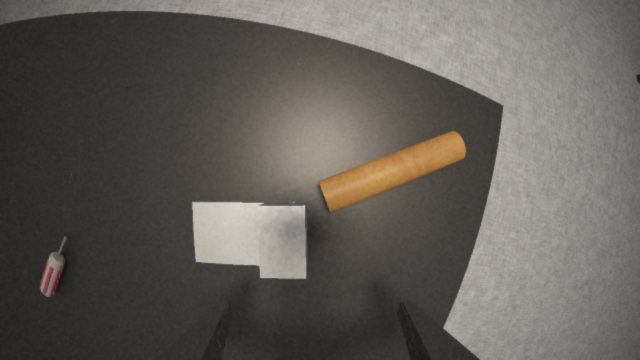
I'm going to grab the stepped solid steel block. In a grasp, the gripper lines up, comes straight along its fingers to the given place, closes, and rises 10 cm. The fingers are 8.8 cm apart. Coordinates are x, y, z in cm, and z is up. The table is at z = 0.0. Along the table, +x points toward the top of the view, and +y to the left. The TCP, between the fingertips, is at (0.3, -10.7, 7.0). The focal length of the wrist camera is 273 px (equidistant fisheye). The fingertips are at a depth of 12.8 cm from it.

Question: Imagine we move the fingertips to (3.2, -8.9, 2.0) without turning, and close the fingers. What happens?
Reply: It's held firmly, and lifts cleanly.

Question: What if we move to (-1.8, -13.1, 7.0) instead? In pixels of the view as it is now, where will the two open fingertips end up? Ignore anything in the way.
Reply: (279, 345) and (435, 334)

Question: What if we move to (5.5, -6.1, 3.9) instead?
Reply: (175, 205) and (311, 207)

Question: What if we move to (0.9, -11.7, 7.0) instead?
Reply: (249, 301) and (417, 296)
